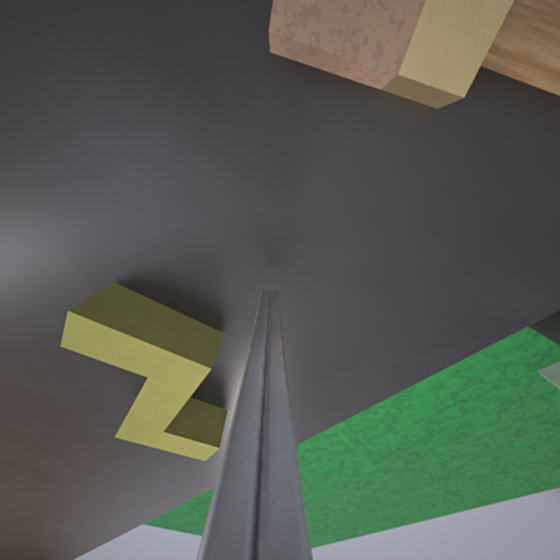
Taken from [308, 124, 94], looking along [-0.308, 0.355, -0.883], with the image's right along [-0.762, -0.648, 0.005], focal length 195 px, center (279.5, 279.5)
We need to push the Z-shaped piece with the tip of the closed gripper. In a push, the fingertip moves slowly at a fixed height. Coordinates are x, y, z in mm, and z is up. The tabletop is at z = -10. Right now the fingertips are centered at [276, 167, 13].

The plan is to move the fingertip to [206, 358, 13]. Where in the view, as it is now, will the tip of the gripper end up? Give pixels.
[201, 466]

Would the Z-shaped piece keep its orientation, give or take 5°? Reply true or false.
false

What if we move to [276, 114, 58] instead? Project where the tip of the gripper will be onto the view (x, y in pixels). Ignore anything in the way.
[435, 249]

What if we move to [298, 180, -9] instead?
[229, 271]

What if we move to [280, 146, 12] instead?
[293, 261]

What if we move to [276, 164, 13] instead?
[275, 293]

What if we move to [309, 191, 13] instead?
[188, 293]

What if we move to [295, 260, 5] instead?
[163, 364]
